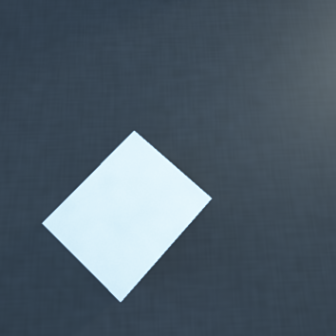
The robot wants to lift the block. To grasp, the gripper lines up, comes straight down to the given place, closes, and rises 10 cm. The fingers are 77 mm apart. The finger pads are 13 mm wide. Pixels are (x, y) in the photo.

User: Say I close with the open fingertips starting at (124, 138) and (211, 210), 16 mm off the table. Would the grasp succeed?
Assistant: Yes
